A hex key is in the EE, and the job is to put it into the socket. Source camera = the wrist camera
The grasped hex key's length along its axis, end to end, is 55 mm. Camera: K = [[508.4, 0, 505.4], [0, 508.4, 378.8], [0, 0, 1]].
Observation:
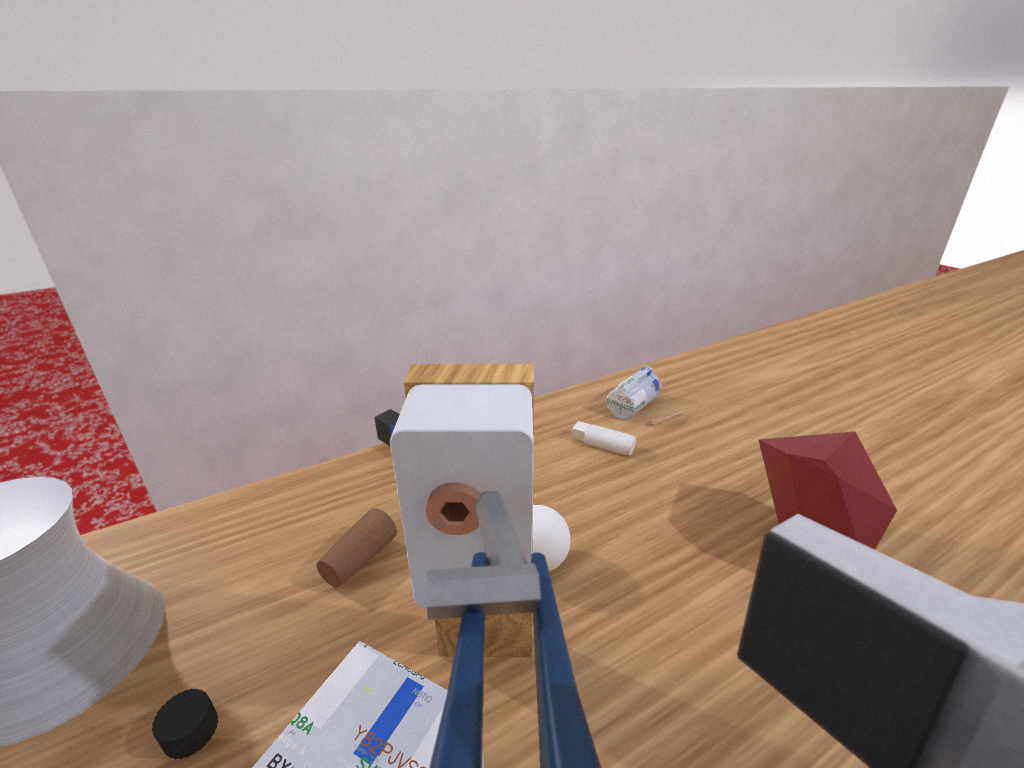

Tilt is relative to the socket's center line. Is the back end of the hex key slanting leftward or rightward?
It slants rightward.
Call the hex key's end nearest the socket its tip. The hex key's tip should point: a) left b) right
b
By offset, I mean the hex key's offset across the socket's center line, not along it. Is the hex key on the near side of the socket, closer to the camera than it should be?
Yes
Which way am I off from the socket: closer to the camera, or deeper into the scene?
Closer to the camera.
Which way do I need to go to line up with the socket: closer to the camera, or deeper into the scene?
Deeper into the scene.
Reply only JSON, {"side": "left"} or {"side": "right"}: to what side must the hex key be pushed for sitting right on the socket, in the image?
{"side": "left"}
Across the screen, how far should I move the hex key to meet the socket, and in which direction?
10.7 mm to the left
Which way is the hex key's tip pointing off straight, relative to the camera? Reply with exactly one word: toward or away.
away
